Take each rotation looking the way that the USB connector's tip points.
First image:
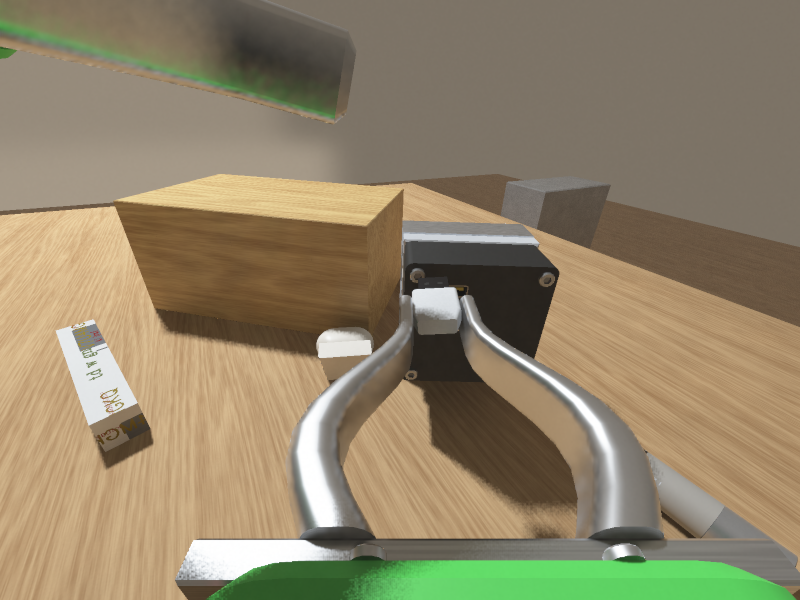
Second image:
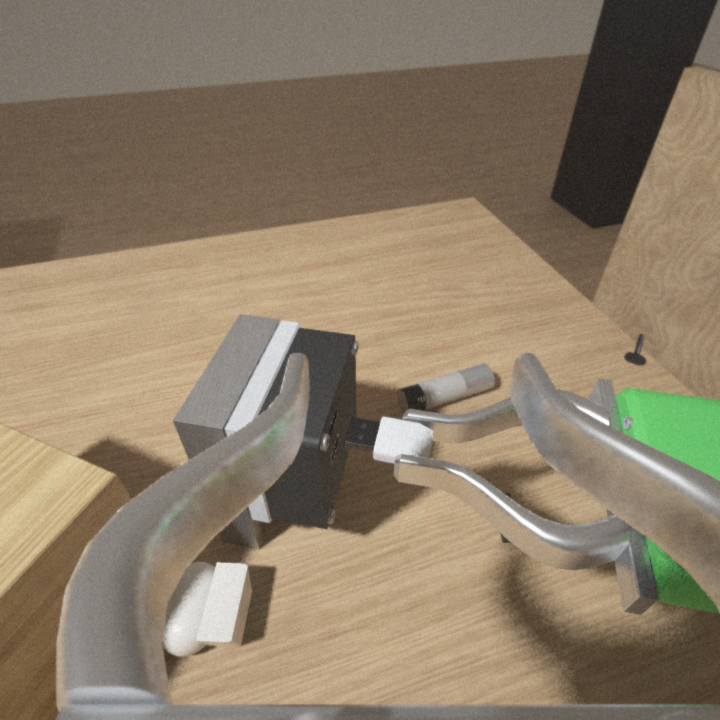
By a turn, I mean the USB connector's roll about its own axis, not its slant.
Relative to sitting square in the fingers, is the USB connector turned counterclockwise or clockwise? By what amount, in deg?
4.6 deg counterclockwise
